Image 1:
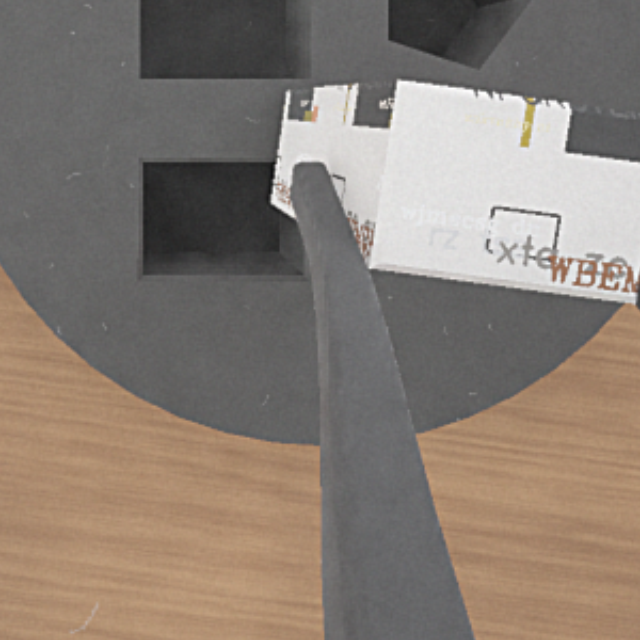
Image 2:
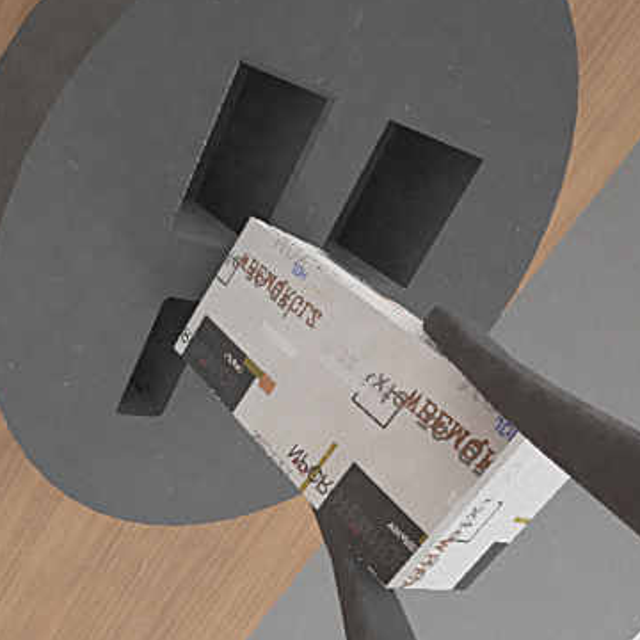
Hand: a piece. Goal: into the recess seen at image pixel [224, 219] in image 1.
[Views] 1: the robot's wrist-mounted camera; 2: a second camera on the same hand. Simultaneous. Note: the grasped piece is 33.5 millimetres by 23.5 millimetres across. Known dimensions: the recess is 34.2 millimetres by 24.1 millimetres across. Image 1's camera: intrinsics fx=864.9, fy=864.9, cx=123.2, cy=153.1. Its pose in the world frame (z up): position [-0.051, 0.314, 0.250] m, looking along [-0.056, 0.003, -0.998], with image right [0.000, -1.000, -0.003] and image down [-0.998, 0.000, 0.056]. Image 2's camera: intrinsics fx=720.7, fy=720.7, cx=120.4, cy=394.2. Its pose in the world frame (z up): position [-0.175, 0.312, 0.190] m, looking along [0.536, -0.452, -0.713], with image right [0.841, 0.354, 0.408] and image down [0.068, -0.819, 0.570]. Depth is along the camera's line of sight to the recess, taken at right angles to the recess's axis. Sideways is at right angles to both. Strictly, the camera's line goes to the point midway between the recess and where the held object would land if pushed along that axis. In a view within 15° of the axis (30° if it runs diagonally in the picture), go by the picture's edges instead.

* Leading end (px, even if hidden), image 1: [358, 157]
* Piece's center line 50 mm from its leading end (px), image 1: [446, 176]
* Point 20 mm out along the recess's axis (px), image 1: [236, 233]
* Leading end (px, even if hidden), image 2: [245, 296]
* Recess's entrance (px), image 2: [251, 166]
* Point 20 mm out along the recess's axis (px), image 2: [309, 203]
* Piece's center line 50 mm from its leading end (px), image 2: [390, 425]
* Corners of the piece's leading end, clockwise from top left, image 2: [249, 220], [312, 250], [241, 361], [177, 342]
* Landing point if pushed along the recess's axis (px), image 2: [242, 293]
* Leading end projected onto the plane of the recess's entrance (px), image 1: [356, 156]
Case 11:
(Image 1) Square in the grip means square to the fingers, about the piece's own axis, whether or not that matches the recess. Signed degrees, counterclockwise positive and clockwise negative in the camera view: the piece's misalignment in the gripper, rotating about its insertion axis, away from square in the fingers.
-8°
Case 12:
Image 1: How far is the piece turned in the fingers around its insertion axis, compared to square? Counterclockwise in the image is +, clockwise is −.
-8°
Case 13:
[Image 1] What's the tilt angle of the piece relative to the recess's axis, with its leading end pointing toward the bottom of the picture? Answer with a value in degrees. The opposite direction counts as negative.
0
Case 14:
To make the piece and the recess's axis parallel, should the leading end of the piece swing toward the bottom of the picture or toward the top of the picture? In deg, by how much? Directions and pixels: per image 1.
0 degrees
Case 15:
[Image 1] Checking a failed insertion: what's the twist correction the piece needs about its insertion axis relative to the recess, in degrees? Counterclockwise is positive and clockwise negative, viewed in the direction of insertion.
8°
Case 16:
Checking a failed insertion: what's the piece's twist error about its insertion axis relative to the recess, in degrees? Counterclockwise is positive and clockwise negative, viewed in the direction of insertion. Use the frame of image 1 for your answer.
-8°
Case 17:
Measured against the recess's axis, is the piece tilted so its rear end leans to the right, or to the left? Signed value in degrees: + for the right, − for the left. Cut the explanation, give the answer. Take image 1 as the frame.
0
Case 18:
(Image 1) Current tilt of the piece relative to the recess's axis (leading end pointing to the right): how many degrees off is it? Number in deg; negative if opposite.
0
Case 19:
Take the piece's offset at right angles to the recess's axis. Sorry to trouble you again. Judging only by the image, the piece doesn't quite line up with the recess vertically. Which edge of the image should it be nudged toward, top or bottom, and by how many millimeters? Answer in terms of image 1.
Bottom, 13 mm
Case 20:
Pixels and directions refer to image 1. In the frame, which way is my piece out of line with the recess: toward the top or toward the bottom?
top
